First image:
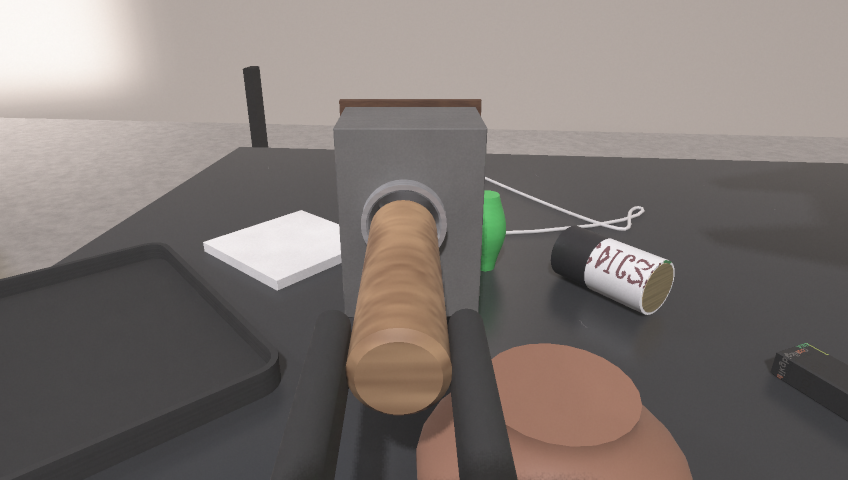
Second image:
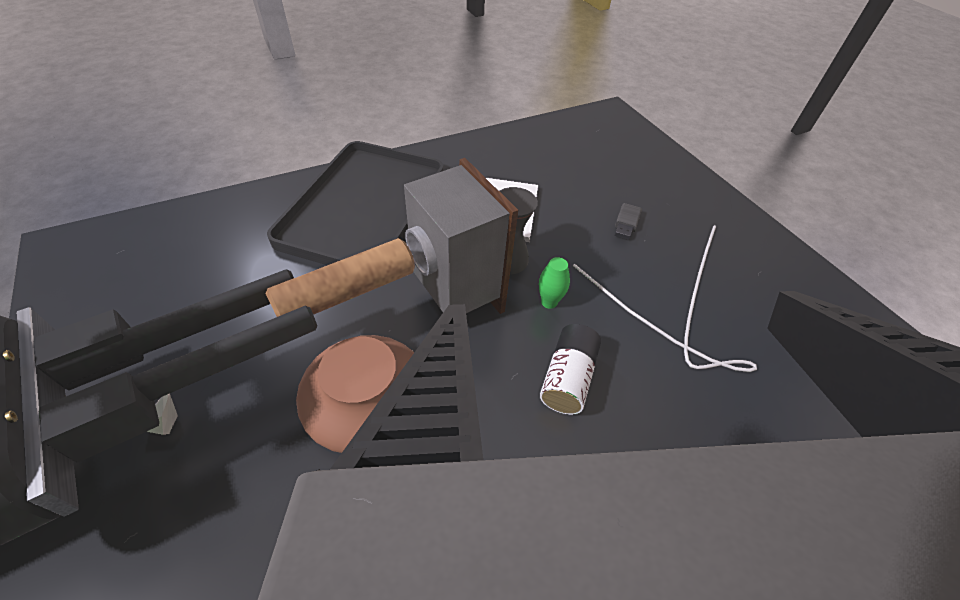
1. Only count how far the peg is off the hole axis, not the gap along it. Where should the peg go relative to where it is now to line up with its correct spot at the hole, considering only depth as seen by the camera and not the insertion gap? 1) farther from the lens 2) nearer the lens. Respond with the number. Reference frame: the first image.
1
